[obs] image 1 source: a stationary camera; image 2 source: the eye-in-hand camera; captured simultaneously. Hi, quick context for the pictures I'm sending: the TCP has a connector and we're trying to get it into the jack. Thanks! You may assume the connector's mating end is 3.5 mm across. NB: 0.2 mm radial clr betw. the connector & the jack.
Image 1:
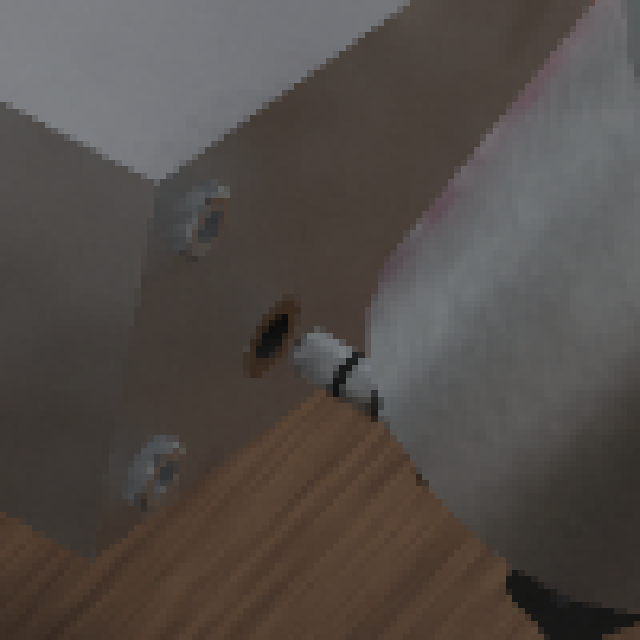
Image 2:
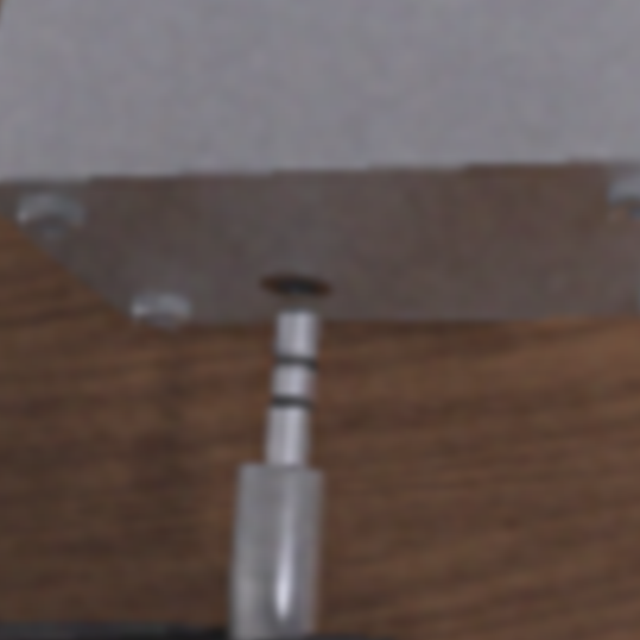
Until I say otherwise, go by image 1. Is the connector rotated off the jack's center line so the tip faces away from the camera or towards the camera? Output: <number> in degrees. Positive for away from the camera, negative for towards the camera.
-0.5

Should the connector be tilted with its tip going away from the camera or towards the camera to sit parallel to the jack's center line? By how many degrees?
0.5° away
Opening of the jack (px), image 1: (272, 337)
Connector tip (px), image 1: (301, 347)
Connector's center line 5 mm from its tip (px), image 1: (353, 378)
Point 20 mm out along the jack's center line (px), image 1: (488, 452)
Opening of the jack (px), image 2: (296, 286)
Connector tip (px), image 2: (300, 312)
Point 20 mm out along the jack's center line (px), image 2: (277, 515)
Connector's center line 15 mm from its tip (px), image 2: (285, 485)
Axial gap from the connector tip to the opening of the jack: 2.3 mm
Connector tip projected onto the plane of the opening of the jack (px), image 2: (302, 286)
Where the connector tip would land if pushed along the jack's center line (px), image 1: (276, 334)

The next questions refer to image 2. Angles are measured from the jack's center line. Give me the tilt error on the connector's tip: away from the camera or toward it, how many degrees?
Toward the camera, 2.5°
